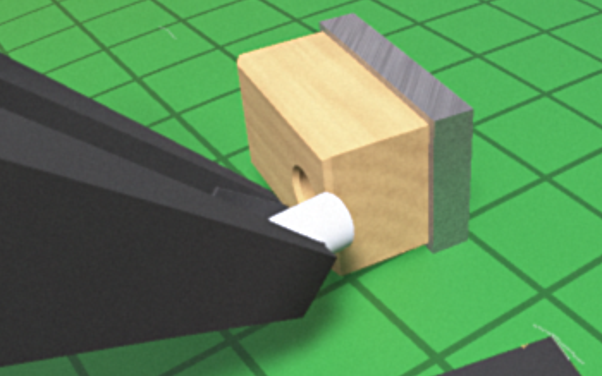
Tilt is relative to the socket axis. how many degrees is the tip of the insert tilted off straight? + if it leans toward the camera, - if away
-14°

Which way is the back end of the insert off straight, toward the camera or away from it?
Toward the camera, by 14°.

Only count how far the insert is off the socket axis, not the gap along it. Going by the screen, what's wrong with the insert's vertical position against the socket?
It's low

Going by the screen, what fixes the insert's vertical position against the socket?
Bring it higher

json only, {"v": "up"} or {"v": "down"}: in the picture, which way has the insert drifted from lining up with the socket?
{"v": "down"}

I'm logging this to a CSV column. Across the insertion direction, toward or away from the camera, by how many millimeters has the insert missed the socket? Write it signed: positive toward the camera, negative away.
21

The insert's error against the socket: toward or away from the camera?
Toward

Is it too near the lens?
Yes

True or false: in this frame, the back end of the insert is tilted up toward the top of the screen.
False

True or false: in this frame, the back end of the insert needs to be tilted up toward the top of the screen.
True
